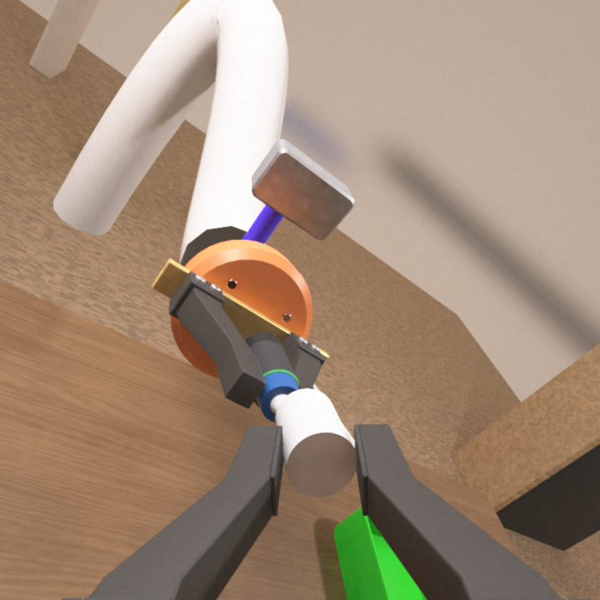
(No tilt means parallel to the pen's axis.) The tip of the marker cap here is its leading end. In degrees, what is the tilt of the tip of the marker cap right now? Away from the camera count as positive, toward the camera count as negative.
+7°
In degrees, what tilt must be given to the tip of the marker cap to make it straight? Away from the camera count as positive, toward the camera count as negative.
-7°
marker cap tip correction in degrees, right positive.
-3
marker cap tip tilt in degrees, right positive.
3
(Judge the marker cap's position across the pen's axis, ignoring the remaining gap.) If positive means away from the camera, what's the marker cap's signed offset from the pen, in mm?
+2 mm
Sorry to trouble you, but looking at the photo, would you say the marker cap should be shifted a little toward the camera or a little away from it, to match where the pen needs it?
toward
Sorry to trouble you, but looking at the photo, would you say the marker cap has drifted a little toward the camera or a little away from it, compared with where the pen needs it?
away
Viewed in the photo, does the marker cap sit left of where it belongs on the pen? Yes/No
No
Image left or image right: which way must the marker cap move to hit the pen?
Image left
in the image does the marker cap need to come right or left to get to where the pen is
left
